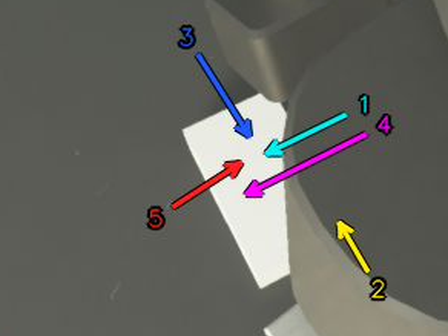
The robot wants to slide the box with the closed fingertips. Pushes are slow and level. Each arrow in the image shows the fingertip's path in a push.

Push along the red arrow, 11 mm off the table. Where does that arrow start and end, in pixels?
From (173, 206) to (239, 163)

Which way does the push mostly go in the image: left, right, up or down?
right

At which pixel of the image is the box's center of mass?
(266, 185)

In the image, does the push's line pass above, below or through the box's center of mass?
Above it

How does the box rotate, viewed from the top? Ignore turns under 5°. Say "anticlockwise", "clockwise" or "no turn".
clockwise
